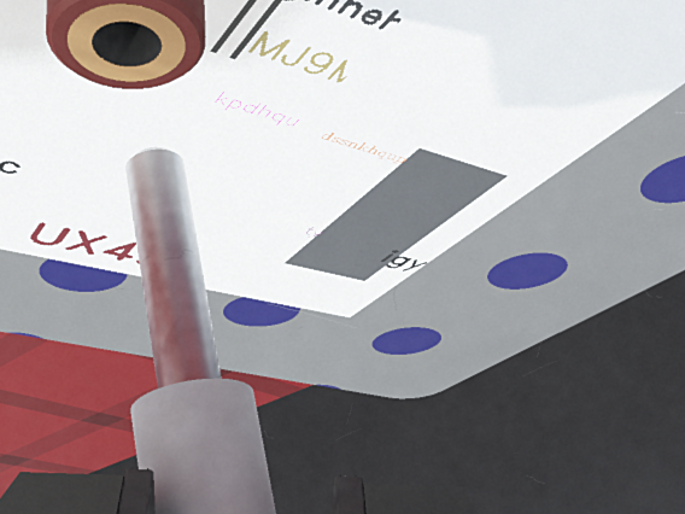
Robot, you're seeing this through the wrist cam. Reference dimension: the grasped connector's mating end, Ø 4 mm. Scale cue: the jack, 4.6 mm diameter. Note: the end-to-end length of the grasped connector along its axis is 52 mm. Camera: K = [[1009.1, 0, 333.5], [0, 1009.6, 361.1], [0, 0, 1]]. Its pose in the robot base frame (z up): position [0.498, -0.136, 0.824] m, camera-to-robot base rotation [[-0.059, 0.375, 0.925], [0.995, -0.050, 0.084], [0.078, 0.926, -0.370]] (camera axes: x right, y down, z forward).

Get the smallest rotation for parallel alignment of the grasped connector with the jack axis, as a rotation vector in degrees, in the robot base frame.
[7, 0, 0]

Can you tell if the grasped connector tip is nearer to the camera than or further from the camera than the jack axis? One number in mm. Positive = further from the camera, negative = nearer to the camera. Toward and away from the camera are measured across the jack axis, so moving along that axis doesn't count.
4.0

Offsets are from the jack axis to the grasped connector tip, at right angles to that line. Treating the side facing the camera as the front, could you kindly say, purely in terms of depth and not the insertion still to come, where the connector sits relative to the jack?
Behind it

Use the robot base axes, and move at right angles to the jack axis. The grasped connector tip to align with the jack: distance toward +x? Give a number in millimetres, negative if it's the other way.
-4.2

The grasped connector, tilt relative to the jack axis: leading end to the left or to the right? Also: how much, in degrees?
7° left

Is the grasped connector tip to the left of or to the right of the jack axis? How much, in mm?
1.7 mm right

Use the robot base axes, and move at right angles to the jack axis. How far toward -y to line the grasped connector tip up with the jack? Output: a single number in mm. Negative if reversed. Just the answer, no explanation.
1.3

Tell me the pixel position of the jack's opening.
(127, 44)

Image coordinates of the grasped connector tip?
(153, 158)

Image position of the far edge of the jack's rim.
(127, 66)

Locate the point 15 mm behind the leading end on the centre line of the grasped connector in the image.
(185, 358)

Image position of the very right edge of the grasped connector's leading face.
(173, 157)

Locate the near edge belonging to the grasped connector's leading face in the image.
(153, 146)

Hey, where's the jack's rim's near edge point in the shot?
(126, 20)

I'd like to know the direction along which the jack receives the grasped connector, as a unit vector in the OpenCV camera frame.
[-0.08, -0.93, 0.37]

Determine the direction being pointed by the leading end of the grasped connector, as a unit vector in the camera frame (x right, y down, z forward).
[-0.20, -0.92, 0.35]

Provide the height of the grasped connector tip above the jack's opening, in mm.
6.3

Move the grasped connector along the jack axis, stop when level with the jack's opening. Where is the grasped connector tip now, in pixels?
(152, 83)

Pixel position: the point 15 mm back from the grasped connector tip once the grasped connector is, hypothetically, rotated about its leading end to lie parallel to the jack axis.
(156, 361)
